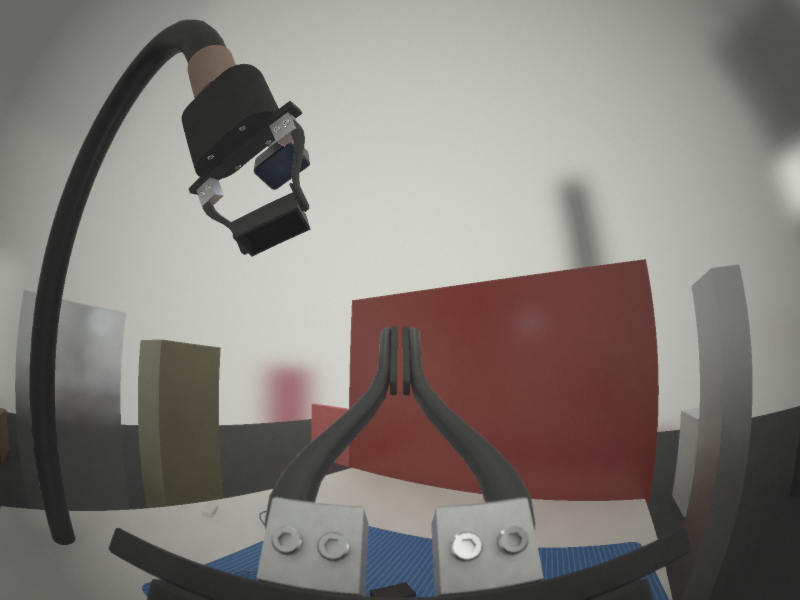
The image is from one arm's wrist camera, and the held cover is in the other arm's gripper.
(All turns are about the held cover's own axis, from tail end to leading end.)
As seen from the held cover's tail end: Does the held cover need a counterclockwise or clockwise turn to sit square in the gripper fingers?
clockwise

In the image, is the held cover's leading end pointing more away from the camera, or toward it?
toward
